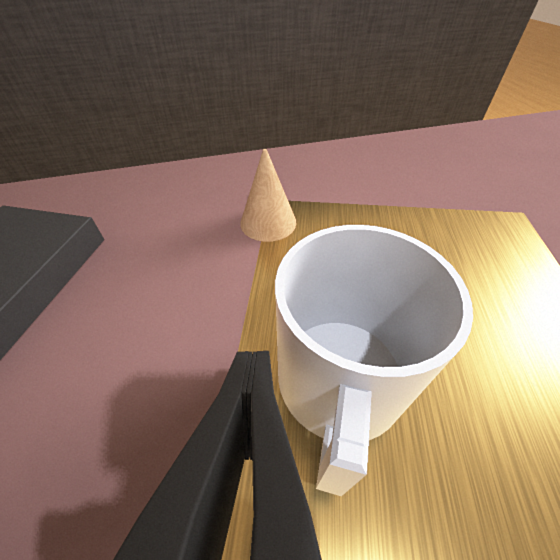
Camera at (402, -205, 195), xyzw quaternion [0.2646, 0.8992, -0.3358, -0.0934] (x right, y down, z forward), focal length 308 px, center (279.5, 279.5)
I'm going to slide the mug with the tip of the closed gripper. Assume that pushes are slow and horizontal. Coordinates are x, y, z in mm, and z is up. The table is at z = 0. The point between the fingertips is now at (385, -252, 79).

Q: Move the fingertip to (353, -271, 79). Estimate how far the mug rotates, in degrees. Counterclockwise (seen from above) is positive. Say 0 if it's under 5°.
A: -21

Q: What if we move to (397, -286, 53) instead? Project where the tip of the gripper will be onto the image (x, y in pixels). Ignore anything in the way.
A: (203, 358)

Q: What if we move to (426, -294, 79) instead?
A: (118, 350)

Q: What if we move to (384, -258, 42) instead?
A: (254, 399)

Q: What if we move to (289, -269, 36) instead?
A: (377, 305)

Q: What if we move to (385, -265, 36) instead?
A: (248, 392)

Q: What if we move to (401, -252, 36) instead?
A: (231, 433)

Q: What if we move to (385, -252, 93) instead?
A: (249, 363)

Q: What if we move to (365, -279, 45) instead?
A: (266, 345)
